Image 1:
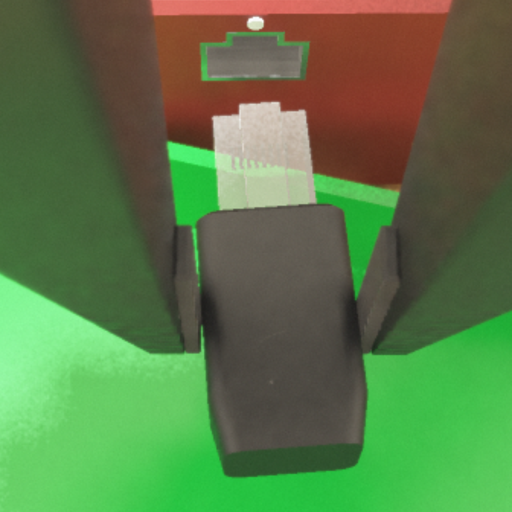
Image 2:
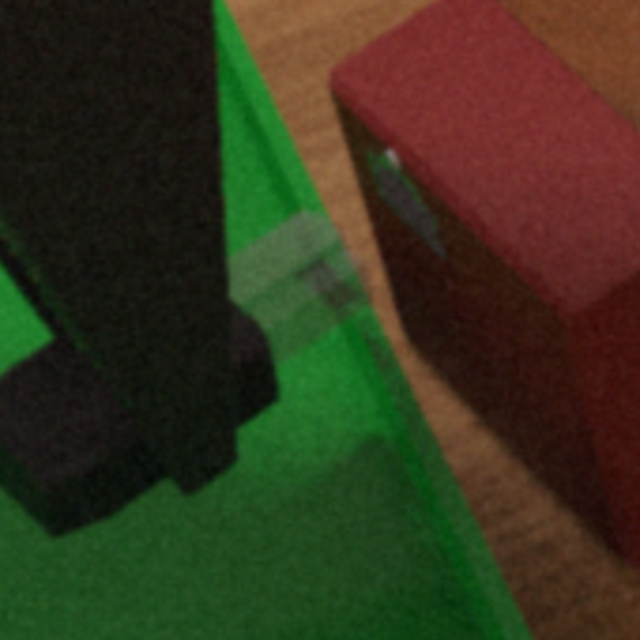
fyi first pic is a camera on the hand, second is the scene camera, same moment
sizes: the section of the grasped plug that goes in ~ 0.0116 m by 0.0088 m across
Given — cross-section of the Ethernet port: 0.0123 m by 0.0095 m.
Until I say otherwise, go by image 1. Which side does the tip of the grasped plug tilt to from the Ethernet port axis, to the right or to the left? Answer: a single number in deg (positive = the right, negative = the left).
-4
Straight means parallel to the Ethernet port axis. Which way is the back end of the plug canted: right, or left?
It's canted right.
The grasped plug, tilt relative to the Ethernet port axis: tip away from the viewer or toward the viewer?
Away
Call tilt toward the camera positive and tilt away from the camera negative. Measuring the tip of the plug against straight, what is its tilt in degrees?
-4°
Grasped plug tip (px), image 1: (258, 127)
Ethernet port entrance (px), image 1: (254, 61)
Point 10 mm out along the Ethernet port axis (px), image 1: (255, 129)
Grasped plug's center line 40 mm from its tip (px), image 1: (288, 425)
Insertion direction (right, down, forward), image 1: [-0.02, -0.95, 0.32]
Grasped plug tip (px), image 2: (339, 254)
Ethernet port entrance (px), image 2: (407, 206)
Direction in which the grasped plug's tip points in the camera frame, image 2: [0.72, -0.47, 0.52]
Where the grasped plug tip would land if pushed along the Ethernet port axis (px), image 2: (409, 207)
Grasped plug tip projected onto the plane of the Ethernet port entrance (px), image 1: (257, 61)
